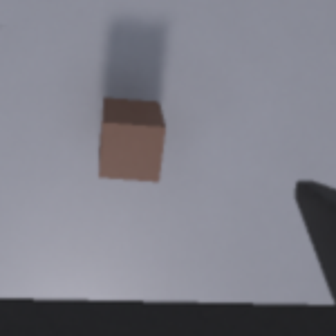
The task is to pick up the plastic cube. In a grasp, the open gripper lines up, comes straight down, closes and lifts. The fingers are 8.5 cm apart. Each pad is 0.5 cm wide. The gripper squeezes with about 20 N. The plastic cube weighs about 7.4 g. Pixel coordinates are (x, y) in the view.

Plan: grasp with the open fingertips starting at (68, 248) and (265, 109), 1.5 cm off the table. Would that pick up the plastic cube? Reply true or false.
false
